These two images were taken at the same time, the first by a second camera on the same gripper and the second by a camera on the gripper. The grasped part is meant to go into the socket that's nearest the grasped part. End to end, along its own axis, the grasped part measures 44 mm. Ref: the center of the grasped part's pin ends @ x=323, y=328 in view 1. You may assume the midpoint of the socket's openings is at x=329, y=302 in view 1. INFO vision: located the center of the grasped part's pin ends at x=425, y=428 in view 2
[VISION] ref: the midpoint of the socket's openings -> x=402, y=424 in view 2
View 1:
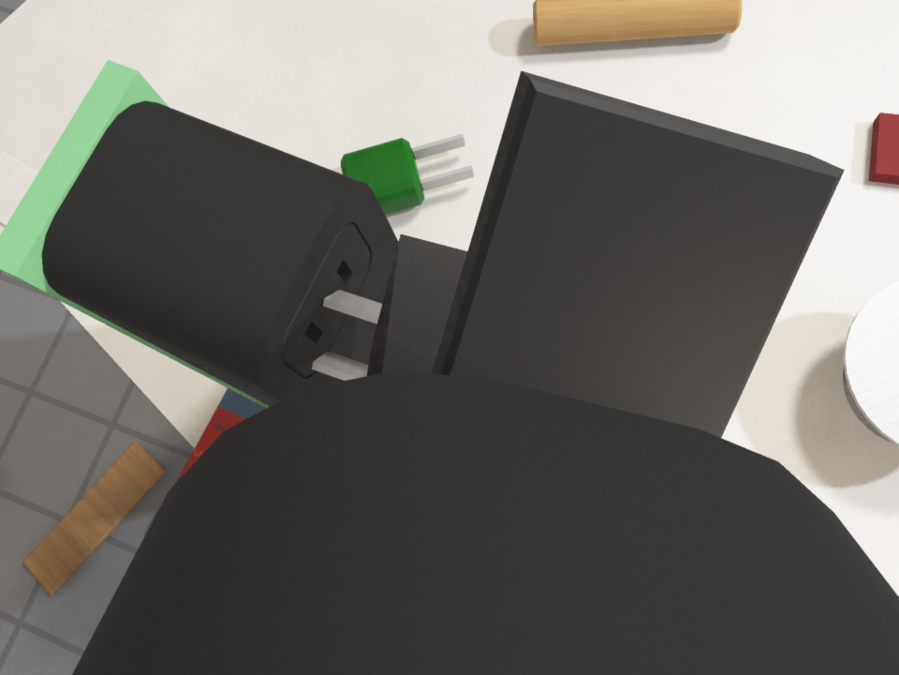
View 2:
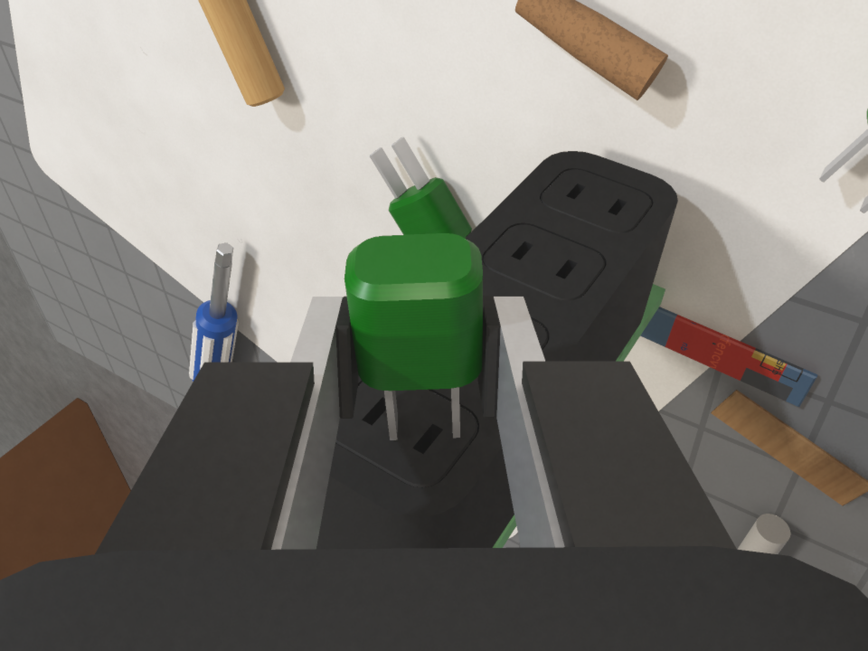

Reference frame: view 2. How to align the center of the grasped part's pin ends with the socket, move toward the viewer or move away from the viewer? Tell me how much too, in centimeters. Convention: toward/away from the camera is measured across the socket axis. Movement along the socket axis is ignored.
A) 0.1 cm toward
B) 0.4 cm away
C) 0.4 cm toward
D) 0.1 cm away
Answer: D
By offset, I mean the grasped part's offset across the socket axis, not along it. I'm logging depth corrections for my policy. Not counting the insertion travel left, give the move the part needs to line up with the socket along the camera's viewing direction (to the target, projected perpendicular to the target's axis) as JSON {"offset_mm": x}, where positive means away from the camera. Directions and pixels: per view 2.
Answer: {"offset_mm": 1}
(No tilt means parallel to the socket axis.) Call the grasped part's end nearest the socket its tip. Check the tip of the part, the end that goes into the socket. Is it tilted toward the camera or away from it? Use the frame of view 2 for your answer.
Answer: Toward the camera
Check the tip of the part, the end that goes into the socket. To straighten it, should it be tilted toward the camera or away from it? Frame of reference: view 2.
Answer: Away from it
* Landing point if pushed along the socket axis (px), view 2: x=425, y=430
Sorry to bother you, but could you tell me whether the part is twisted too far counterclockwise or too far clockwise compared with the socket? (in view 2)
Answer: Counterclockwise
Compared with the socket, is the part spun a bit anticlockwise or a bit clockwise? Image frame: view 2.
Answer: anticlockwise
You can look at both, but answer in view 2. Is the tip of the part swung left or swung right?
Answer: It's swung right.
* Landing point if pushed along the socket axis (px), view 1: x=320, y=327
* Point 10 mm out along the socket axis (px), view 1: x=377, y=323
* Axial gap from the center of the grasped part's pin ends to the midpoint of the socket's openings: 0.1 cm
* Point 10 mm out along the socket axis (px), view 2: x=402, y=393
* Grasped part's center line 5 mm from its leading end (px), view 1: x=348, y=337
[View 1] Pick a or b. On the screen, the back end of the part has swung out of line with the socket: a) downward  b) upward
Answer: b
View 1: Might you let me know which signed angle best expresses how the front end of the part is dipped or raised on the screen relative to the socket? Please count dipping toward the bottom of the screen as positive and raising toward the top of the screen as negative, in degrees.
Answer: +5°
